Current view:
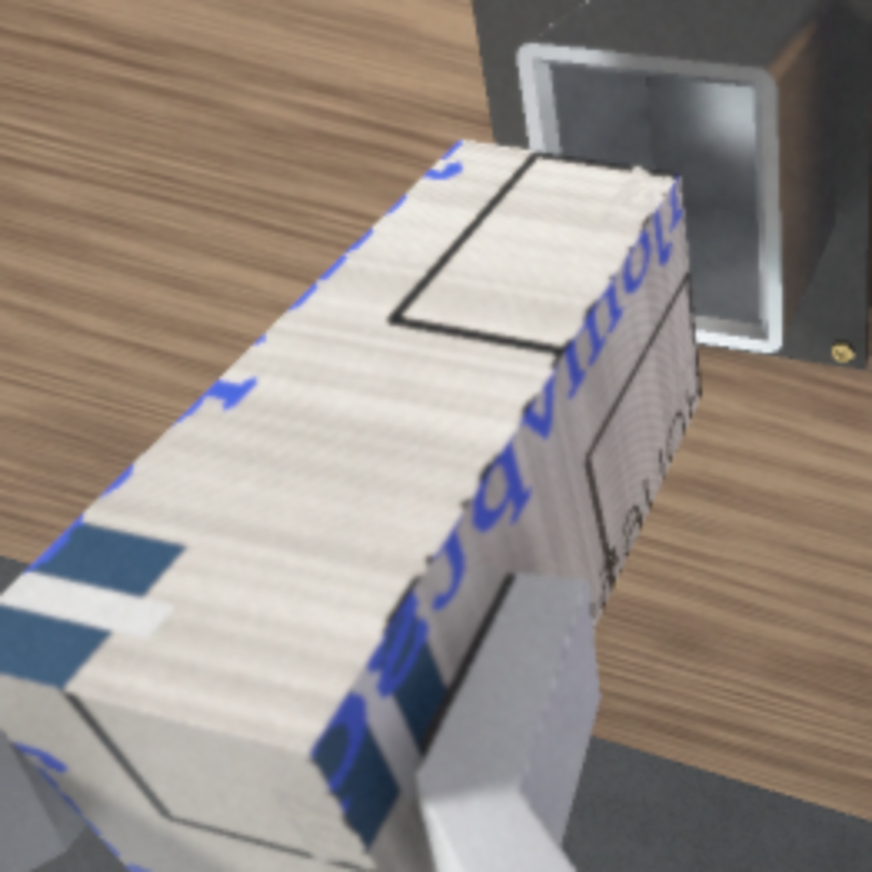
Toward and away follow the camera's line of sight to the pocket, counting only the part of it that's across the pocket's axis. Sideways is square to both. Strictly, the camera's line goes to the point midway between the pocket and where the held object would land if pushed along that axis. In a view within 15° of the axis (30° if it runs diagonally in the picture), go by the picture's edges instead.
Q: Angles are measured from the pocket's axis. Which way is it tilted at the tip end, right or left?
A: left
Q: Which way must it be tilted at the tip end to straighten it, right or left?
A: right
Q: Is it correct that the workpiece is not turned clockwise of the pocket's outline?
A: No
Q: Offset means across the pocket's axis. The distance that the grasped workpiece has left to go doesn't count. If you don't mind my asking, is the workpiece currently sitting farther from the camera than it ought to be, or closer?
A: farther
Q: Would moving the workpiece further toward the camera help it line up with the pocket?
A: Yes
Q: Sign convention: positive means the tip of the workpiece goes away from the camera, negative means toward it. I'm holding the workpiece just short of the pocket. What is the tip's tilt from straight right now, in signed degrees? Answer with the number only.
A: -6
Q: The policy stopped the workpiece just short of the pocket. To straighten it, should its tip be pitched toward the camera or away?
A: Its tip should be pitched away from the camera.
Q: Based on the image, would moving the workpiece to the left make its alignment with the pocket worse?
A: Yes
